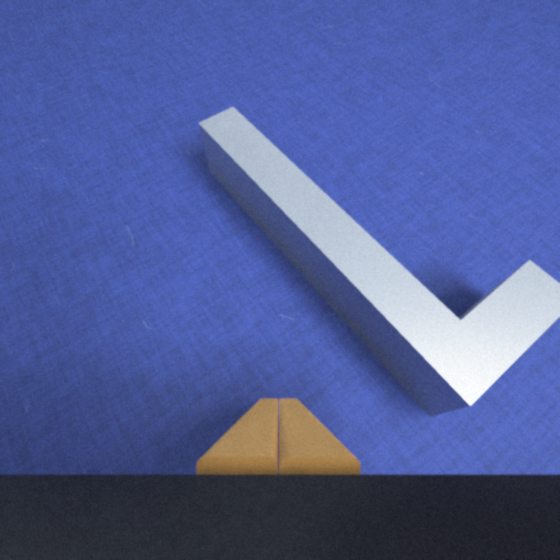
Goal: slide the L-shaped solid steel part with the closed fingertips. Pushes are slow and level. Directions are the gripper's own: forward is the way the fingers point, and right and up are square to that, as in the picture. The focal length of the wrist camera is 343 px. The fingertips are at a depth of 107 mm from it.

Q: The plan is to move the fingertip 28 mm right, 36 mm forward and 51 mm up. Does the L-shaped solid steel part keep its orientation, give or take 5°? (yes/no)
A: yes
